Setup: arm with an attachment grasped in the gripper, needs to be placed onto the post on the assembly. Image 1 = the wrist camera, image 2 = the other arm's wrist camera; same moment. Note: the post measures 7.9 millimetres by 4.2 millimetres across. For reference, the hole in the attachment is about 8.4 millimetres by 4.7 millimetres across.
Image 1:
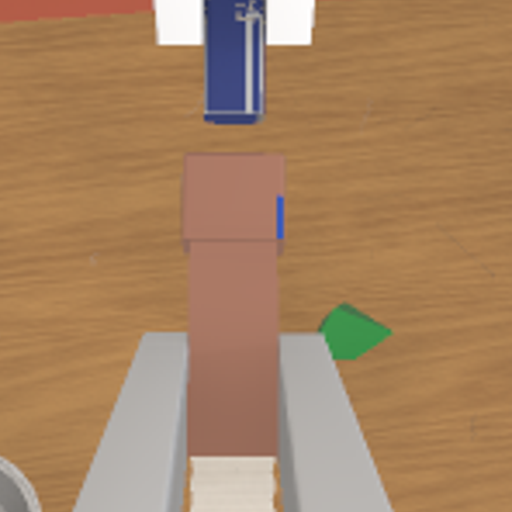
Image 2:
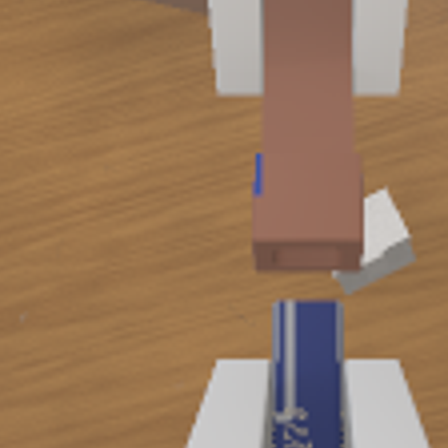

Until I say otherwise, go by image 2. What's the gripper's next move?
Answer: It's lined up and straight, so push it straight on.
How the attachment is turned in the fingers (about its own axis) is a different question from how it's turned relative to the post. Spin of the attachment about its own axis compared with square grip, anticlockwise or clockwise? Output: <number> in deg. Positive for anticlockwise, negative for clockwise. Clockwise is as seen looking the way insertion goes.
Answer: 0
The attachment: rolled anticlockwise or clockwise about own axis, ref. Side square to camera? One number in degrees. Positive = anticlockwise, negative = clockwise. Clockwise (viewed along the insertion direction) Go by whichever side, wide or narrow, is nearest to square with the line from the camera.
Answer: 0
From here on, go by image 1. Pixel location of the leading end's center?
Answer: (233, 163)
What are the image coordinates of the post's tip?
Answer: (233, 118)
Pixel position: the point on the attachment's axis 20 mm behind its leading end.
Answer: (233, 318)
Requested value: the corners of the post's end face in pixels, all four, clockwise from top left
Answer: (202, 112), (264, 112), (263, 123), (203, 123)
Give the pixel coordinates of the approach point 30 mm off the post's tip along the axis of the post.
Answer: (233, 349)
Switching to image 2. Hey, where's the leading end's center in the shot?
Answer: (307, 257)
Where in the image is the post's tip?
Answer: (307, 307)
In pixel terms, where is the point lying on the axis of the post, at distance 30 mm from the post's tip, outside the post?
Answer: (307, 81)
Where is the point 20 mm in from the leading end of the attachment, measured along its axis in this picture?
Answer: (307, 108)
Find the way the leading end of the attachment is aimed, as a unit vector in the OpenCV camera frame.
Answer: [0.00, 0.91, -0.42]
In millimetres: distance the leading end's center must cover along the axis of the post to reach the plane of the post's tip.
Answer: 6.1 mm
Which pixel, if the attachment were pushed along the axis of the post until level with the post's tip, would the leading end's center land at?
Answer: (307, 307)
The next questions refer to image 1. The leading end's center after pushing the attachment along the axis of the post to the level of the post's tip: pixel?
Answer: (233, 118)
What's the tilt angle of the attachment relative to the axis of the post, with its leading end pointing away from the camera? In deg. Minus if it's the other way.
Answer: 0
